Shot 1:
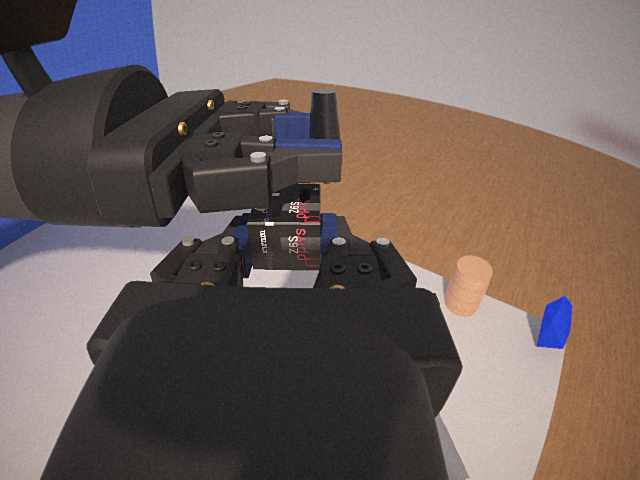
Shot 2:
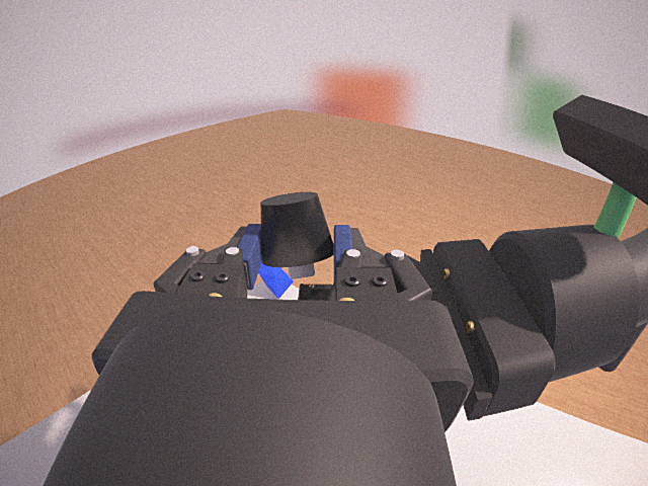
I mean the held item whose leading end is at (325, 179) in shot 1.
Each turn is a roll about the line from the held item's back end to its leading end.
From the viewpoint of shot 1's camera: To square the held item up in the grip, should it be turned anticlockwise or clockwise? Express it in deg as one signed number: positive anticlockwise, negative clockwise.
-8
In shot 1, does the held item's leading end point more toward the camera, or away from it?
away
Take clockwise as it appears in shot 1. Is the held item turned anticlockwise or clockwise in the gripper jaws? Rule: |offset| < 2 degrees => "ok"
anticlockwise
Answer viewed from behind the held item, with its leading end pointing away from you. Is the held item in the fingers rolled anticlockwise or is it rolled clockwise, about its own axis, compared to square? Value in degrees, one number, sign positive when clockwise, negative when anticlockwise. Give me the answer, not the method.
-8
